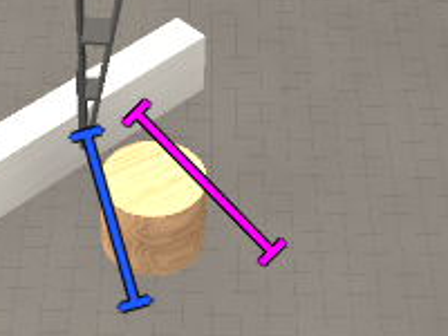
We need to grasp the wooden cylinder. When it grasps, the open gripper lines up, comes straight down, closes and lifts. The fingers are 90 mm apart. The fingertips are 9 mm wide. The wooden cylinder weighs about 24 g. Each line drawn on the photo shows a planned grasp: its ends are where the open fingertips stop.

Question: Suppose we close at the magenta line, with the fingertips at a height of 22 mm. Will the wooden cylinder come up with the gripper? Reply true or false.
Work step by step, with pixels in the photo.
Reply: Open fingertips: [136, 113] and [272, 252]
Way in: clear.
The fingers overlap it by 11 mm from their tips.
They only catch its edge, so the first finger pushes it aside.
Answer: false
